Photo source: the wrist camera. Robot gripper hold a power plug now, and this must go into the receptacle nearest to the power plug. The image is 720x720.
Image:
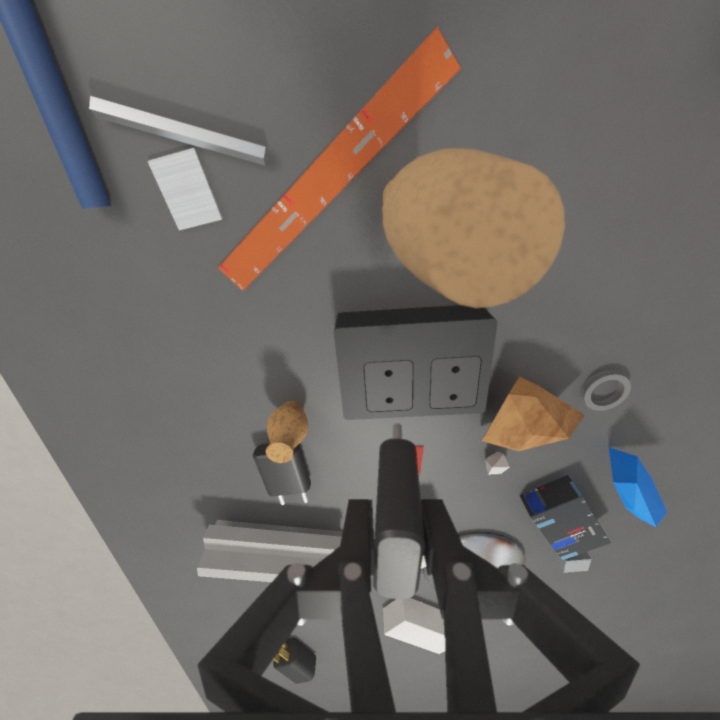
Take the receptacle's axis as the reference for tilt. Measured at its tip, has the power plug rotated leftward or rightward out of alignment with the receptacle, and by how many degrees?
Rightward, 4.6°
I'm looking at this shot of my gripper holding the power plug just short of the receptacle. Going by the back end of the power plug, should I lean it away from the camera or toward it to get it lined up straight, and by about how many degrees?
Away from the camera, 1.9°
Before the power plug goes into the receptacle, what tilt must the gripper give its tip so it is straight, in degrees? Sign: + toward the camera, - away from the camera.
+1.9°
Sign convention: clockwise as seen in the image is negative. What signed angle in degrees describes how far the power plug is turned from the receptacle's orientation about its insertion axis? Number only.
-3.9
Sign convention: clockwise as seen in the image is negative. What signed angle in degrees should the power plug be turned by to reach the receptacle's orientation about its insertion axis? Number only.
3.9
